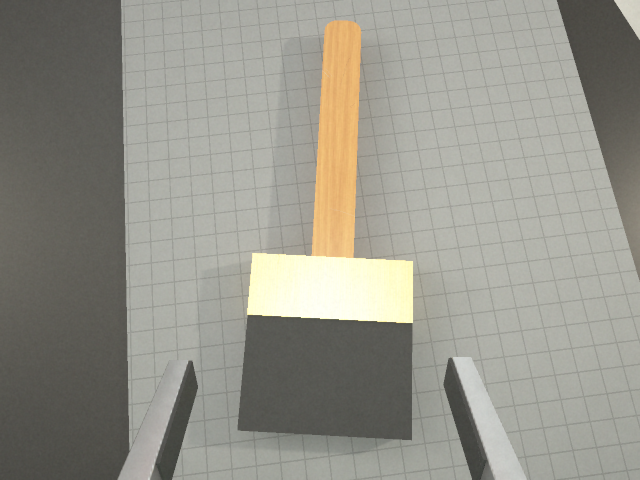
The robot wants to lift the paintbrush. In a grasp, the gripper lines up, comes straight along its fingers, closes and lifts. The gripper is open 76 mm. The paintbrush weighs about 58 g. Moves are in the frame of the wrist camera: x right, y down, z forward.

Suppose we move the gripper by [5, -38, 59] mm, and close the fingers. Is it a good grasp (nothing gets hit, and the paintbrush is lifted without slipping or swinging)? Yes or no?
Yes

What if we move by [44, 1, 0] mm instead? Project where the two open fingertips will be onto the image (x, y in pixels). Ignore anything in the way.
[339, 375] and [589, 373]

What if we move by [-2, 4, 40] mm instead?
[218, 353] and [411, 351]
